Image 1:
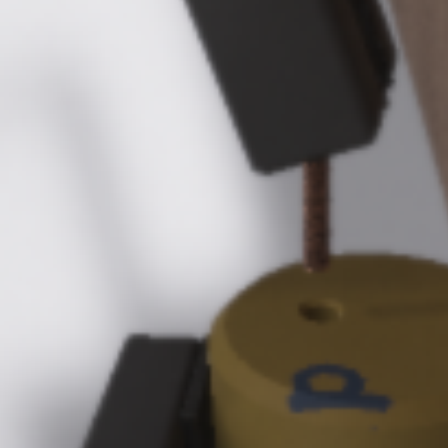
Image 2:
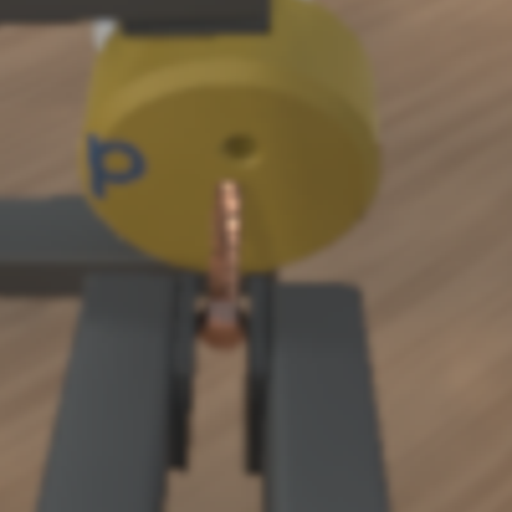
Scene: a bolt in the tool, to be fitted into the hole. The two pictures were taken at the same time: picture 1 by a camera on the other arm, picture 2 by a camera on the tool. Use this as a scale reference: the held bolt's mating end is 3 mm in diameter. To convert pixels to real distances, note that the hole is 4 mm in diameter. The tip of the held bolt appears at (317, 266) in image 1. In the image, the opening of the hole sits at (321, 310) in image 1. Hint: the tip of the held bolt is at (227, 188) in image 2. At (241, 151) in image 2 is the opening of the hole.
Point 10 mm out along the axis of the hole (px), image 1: (320, 228)
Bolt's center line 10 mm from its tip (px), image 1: (316, 179)
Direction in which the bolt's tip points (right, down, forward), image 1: [0.00, 0.90, 0.43]
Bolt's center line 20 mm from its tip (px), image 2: (221, 335)
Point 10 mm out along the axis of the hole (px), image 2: (239, 217)
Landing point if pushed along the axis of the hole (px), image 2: (229, 149)
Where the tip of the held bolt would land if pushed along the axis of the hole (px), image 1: (317, 315)
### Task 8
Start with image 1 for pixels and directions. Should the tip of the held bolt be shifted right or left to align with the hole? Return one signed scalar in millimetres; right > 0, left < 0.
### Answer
+0.4
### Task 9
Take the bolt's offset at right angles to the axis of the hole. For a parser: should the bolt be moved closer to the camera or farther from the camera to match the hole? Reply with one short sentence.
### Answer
It should be moved farther from the camera.
